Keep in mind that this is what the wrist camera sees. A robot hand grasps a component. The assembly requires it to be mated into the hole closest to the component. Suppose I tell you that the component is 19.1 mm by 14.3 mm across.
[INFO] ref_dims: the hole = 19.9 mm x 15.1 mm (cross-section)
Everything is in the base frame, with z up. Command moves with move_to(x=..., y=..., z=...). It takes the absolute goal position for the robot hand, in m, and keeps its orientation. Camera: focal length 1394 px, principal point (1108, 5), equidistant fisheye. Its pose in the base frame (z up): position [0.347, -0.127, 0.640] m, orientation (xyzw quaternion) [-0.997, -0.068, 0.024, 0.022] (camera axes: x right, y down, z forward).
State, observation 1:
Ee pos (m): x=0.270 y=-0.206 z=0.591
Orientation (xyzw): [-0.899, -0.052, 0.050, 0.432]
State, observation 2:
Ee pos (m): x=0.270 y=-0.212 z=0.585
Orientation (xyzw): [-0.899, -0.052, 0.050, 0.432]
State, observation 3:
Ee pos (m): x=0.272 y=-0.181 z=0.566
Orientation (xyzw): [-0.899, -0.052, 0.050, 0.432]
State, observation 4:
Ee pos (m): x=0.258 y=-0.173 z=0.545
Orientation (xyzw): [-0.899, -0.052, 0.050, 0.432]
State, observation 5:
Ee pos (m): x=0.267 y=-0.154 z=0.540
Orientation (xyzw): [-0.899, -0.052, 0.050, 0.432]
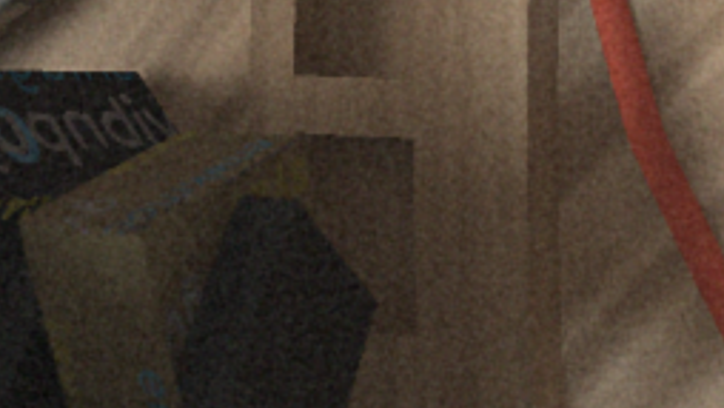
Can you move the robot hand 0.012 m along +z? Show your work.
Now at x=0.267 y=-0.154 z=0.540
Move by x=0.000 y=0.000 z=0.012
x: 0.267 + 0.000 = 0.267
y: -0.154 + 0.000 = -0.154
z: 0.540 + 0.012 = 0.552
Final answer: move_to(x=0.267, y=-0.154, z=0.552)
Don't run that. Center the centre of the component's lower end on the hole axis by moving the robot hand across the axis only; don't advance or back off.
move_to(x=0.268, y=-0.155, z=0.540)
